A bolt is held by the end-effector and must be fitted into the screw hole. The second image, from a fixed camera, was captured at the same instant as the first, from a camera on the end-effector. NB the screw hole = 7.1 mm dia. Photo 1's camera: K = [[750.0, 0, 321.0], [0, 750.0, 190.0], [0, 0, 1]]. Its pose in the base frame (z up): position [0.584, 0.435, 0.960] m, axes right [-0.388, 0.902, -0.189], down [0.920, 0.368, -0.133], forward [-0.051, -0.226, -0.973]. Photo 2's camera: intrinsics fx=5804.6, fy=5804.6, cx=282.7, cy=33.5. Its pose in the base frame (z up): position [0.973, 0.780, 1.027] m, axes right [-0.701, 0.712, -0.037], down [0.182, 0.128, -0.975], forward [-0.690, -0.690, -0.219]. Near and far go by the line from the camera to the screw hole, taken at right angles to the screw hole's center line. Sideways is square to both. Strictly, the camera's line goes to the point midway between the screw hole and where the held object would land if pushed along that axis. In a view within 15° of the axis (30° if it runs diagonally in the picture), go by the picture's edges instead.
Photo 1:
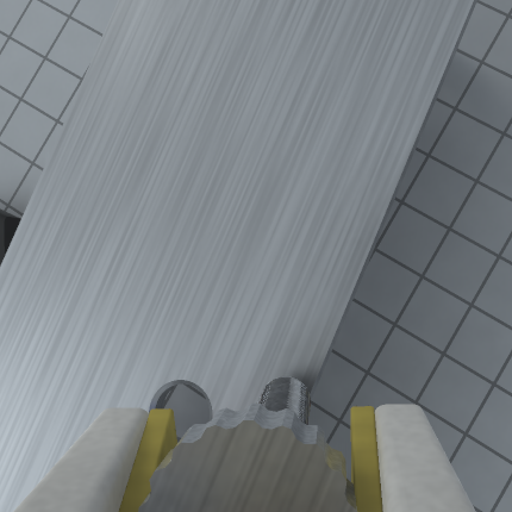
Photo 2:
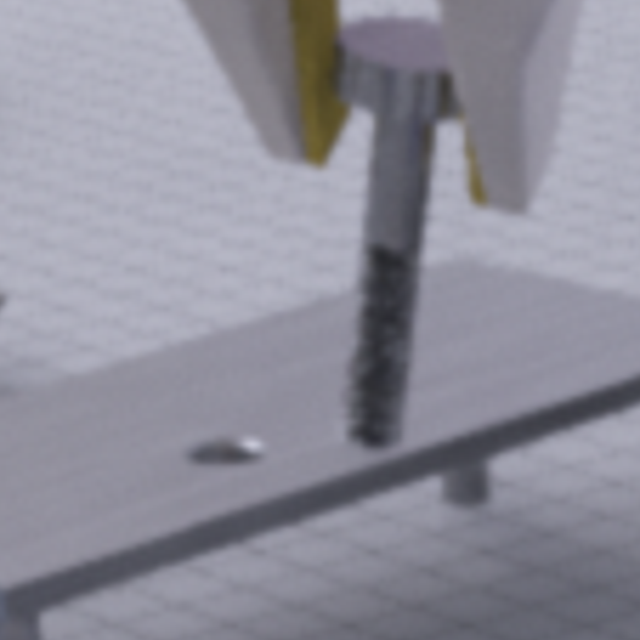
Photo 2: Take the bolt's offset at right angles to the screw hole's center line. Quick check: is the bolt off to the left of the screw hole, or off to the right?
It's off to the right.

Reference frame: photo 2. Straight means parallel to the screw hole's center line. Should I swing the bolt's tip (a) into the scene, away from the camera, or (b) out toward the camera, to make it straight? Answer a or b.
b

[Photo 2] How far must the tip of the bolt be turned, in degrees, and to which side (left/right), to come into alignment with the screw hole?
7.7 degrees, right

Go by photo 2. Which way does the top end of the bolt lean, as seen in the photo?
Right

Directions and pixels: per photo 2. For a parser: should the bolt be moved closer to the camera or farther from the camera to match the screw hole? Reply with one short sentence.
It should be moved farther from the camera.

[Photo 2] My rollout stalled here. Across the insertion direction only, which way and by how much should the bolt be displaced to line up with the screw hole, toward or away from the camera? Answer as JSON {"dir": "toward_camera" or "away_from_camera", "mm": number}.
{"dir": "away_from_camera", "mm": 3.0}
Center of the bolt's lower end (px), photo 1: [285, 400]
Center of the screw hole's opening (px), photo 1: [180, 414]
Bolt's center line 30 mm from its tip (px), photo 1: [260, 486]
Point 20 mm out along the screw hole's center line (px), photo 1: [102, 447]
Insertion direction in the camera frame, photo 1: [0.19, 0.13, 0.97]
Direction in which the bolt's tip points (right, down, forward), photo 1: [0.02, 0.06, 1.00]
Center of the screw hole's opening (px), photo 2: [226, 452]
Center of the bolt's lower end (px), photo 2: [370, 437]
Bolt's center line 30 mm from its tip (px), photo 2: [404, 136]
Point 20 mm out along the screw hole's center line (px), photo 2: [217, 244]
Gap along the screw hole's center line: 1.8 mm
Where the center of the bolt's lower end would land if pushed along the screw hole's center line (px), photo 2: [370, 456]
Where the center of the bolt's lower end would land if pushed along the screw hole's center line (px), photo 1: [289, 398]
